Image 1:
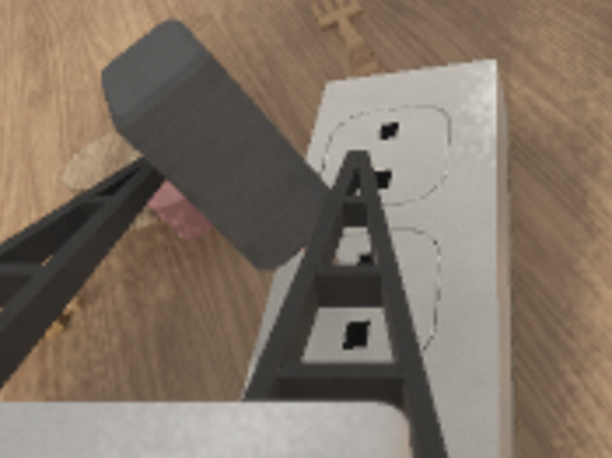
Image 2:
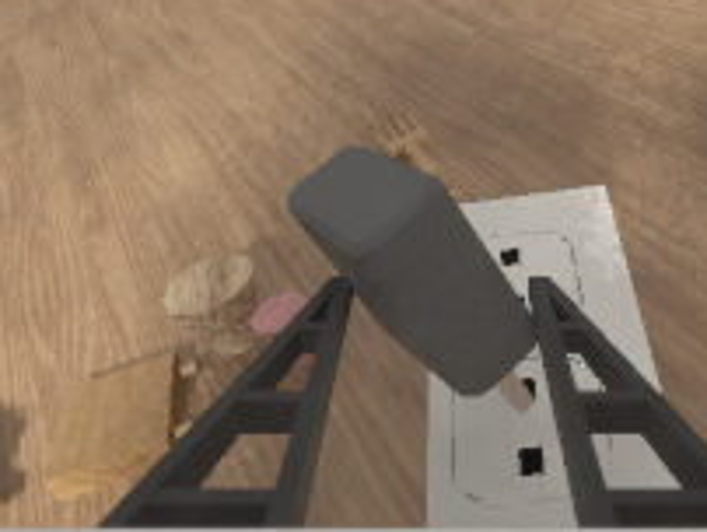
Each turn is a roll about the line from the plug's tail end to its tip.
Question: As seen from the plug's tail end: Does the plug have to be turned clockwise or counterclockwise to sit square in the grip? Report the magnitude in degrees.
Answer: 31 degrees clockwise
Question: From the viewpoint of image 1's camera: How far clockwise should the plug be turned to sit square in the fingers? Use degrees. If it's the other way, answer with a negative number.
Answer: +31
